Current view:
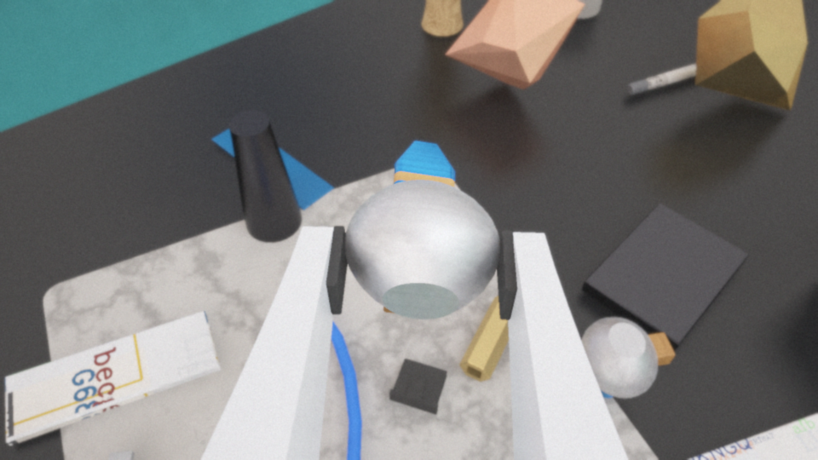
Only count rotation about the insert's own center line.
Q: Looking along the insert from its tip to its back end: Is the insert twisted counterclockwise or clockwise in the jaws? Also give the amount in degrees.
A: 9.9° counterclockwise
